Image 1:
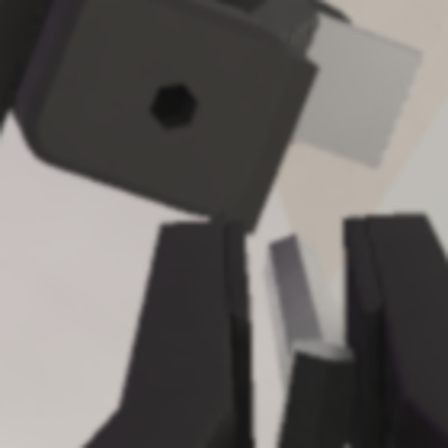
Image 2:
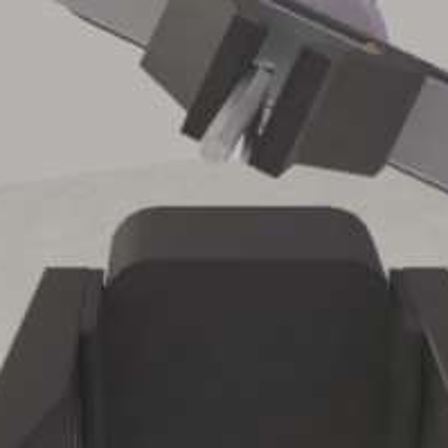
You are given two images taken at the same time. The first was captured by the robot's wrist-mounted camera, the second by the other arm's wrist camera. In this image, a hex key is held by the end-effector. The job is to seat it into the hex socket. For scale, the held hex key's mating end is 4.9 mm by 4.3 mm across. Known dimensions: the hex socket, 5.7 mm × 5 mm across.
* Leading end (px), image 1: (290, 261)
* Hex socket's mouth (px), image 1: (174, 106)
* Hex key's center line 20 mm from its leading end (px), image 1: (302, 312)
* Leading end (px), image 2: (214, 150)
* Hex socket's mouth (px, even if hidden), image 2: (224, 308)
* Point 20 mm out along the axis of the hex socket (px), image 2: (220, 240)
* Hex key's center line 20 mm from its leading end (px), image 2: (237, 113)
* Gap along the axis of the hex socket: 60.2 mm
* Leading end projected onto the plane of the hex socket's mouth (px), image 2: (224, 321)
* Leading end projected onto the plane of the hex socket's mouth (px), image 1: (169, 118)

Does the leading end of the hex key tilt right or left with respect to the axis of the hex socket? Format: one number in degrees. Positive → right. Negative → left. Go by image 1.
+11

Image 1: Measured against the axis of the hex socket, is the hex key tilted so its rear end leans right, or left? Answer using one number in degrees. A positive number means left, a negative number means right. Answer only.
+11

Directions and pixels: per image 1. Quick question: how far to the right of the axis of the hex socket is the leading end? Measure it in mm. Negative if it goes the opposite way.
-0.6

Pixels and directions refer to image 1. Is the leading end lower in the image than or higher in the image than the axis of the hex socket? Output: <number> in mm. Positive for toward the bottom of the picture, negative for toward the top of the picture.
+1.4

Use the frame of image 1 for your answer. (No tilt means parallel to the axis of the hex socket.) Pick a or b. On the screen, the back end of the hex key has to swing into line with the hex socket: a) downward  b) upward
a

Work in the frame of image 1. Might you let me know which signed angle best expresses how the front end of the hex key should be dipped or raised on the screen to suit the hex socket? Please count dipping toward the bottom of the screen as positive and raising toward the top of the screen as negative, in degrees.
-5°

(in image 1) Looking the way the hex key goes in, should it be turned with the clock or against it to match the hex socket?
With it

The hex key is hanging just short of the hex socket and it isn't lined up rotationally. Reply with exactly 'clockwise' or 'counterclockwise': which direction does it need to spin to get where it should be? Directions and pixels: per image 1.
clockwise
